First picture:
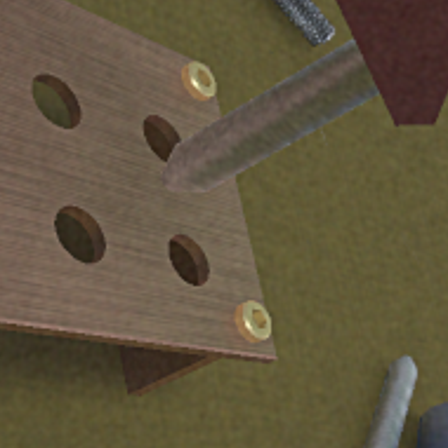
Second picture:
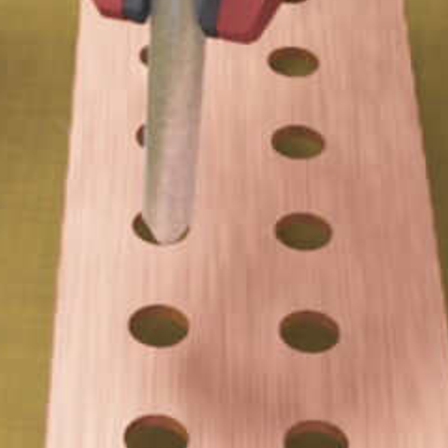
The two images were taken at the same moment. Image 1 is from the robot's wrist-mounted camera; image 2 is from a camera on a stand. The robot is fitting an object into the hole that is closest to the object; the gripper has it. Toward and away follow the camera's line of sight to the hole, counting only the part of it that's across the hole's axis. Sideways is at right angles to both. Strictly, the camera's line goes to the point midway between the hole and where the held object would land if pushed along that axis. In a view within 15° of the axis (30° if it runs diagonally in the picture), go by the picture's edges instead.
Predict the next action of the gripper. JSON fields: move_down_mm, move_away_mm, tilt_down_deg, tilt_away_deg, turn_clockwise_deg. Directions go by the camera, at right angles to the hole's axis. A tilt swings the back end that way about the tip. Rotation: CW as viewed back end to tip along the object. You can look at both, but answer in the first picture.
{"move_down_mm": 0.3, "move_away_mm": -0.4, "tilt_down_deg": 0, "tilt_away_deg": 0, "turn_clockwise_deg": 0}
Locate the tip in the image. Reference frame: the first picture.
[169, 180]
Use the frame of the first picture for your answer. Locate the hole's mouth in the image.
[80, 234]
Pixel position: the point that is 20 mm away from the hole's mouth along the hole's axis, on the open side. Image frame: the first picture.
[188, 172]
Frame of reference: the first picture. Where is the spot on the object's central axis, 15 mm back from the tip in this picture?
[256, 130]
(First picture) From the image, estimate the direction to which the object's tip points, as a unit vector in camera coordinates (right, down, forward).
[-0.82, 0.37, 0.42]
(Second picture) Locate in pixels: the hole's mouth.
[158, 325]
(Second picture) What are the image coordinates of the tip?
[166, 236]
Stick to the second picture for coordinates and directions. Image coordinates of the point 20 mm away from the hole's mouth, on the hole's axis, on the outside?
[164, 217]
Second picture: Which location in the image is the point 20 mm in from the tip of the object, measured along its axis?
[173, 117]
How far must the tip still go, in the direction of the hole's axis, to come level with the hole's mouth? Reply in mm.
16.7 mm
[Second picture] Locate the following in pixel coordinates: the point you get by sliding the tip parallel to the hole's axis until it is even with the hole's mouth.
[162, 326]
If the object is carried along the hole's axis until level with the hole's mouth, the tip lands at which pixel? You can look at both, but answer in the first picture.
[80, 231]
